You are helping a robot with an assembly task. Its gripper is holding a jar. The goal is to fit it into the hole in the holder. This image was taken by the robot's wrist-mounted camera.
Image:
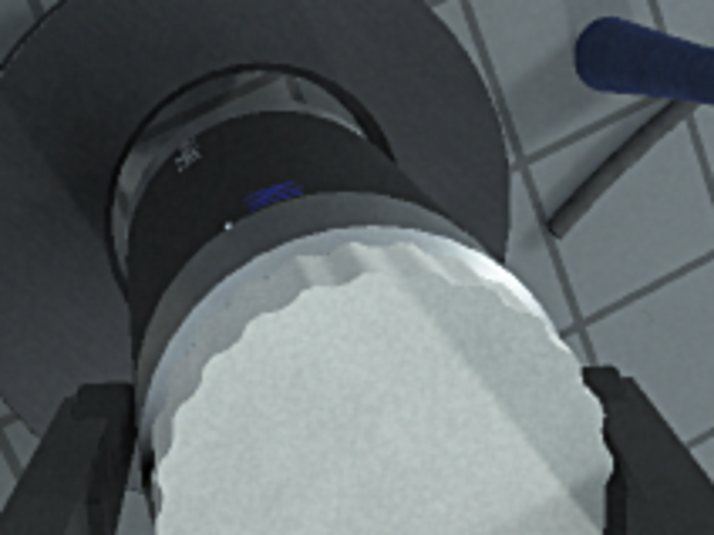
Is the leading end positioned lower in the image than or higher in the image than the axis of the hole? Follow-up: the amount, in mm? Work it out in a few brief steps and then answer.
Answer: Leading end at (265, 236), hole at (257, 216)
Gap along the axis ≈ 6.2 mm
Pushed straight in, it lands at (256, 229)
Its miss has a component of 13.0 px down in the image
Scale that way ≈ 4.99 px/mm
Offset = 13.0 / 4.99 = 2.6 mm
Answer: 2.6 mm lower
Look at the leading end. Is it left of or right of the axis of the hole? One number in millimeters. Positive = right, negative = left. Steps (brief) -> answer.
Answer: Leading end at (265, 236), hole at (257, 216)
Gap along the axis ≈ 6.2 mm
Pushed straight in, it lands at (256, 229)
Its miss has a component of 0.7 px left
Scale that way ≈ 4.94 px/mm
Offset = 0.7 / 4.94 = 0.1 mm
Answer: -0.1
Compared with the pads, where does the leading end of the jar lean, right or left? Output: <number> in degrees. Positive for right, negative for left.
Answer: -9
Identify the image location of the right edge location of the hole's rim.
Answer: (392, 206)
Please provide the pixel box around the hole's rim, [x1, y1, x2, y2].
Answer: [114, 73, 391, 354]
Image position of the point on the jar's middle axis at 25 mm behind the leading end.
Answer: (283, 274)
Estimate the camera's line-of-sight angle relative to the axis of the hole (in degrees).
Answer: 21
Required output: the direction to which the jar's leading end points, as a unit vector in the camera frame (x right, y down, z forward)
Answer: [-0.12, -0.16, 0.98]
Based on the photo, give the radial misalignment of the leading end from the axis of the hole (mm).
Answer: 2.6
